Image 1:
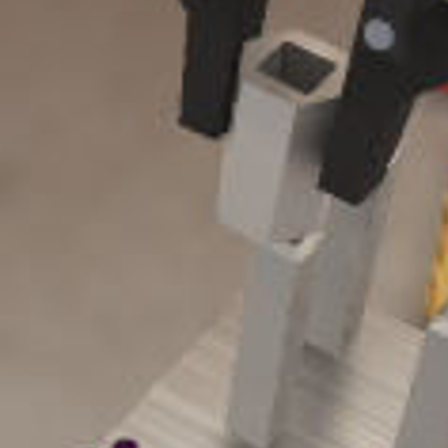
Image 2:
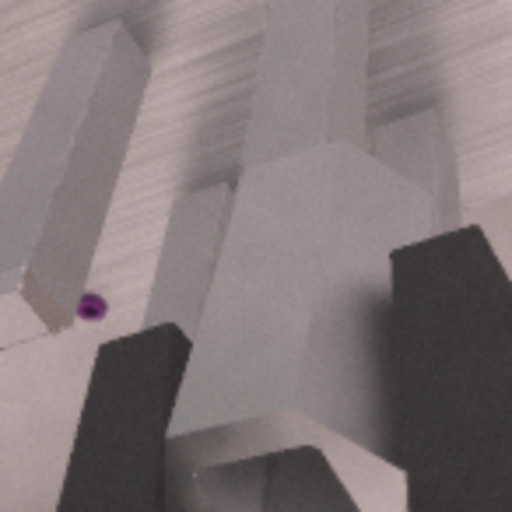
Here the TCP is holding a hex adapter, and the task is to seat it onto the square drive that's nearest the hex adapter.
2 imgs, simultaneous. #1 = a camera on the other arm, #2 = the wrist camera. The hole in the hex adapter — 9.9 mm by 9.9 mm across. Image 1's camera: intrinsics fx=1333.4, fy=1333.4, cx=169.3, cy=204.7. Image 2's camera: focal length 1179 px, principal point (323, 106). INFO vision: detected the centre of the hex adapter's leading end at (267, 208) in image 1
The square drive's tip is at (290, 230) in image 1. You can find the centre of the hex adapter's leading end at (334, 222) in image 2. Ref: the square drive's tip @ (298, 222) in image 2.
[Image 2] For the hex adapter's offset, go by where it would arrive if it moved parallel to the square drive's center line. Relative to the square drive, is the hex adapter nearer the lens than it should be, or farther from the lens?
Nearer
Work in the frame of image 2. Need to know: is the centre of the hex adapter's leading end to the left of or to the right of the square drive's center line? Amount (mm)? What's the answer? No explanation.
right, 3.4 mm
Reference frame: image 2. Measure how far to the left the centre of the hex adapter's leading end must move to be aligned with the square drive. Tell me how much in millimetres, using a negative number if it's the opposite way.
3.4
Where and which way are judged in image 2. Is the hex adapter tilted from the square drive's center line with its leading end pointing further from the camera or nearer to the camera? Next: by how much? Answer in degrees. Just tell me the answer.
further, 1°
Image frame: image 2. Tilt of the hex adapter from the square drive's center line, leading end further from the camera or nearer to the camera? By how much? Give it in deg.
further, 1°
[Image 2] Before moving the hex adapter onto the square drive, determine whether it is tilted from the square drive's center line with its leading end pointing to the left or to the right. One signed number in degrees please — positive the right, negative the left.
4
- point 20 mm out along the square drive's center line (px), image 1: (306, 139)
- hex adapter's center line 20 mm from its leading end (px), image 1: (285, 121)
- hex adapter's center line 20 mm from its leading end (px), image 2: (304, 384)
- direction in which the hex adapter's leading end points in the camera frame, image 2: [0.12, -0.55, 0.83]
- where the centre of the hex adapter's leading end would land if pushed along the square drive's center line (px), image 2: (336, 198)
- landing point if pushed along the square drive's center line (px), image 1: (264, 223)
